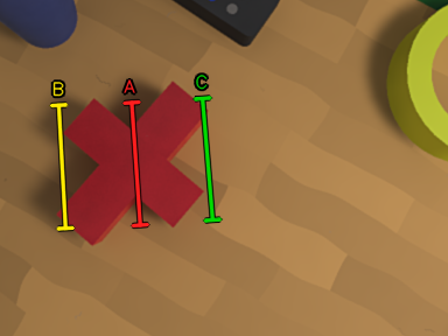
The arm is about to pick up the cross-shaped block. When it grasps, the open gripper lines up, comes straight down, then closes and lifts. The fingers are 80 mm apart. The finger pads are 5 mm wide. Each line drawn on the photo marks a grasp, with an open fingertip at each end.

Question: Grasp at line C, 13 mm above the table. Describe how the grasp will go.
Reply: It slips out as the fingers close.
